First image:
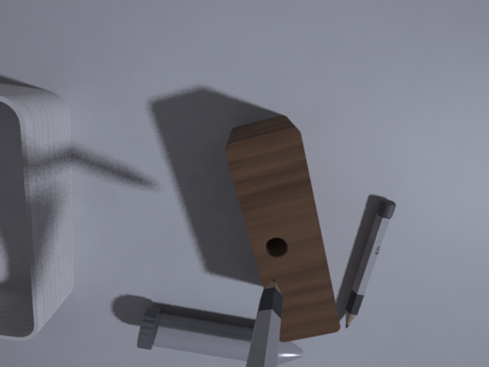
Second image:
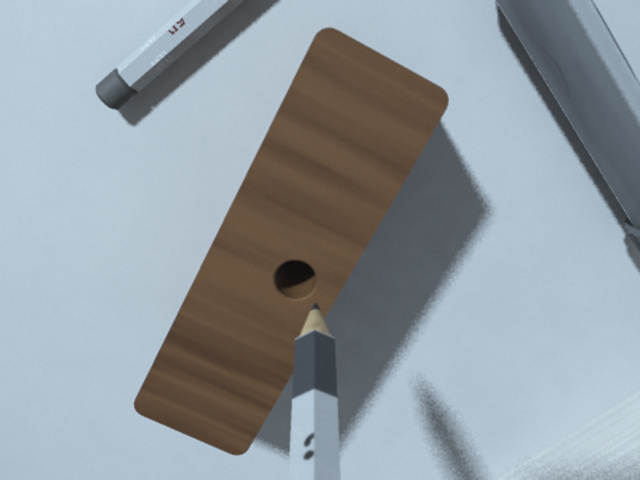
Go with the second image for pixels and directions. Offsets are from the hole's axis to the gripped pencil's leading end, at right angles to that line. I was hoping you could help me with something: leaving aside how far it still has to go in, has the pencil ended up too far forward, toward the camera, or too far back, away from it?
forward
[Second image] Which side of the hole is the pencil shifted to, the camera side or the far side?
The camera side, 3 mm.
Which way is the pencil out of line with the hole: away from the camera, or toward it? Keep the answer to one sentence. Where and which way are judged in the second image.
It is out of line toward the camera.
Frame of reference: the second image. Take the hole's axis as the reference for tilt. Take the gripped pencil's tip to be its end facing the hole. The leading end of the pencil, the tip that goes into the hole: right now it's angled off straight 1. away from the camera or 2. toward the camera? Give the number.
2
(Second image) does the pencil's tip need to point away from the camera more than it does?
yes
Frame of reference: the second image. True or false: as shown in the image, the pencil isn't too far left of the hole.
True
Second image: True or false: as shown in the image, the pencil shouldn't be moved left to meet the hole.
False
